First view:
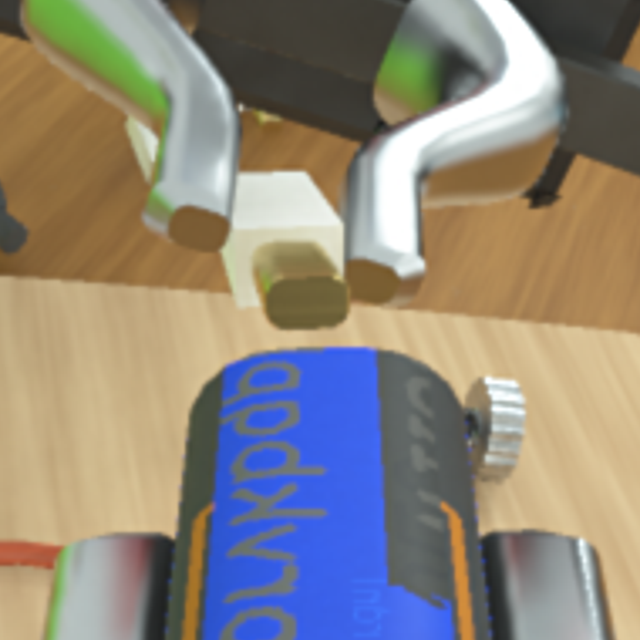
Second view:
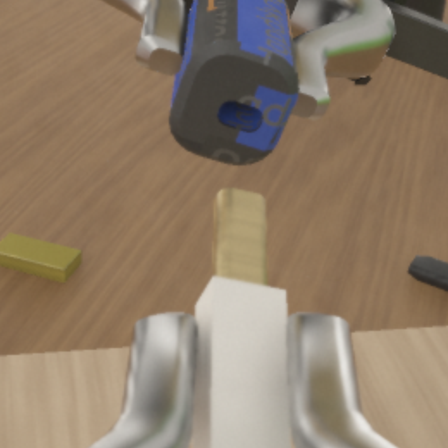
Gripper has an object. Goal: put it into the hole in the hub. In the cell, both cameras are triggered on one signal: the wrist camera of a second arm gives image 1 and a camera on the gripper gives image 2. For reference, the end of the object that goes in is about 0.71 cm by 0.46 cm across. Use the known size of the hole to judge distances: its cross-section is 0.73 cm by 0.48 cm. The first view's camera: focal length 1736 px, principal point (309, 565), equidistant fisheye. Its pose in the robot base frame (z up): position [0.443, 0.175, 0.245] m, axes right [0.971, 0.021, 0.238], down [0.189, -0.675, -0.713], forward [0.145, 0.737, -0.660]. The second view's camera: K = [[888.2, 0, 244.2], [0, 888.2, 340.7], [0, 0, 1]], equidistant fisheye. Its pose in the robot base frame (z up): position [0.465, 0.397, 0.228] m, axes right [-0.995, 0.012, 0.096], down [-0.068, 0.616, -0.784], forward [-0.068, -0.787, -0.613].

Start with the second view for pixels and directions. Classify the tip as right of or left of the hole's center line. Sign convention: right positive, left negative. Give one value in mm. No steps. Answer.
0.0

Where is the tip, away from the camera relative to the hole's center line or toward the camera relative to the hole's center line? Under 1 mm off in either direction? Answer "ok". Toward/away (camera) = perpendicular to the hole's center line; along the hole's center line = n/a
ok

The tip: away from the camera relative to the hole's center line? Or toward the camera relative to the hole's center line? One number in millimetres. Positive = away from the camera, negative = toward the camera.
0.1

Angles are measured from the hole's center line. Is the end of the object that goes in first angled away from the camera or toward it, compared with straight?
toward

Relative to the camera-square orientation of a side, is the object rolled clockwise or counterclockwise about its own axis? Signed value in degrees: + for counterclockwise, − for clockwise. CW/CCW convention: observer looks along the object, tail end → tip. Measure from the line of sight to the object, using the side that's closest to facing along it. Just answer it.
-20

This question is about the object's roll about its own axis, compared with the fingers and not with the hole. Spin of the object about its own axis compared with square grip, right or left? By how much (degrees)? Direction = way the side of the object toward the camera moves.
right, 20 degrees
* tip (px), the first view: (307, 303)
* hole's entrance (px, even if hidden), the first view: (305, 480)
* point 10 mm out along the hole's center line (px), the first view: (306, 400)
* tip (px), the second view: (240, 200)
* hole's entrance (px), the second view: (240, 116)
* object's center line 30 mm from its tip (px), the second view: (240, 399)
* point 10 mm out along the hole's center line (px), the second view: (240, 147)
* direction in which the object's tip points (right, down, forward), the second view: [0.00, -0.87, 0.49]
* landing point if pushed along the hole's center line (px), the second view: (240, 117)
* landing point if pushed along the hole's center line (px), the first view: (305, 481)
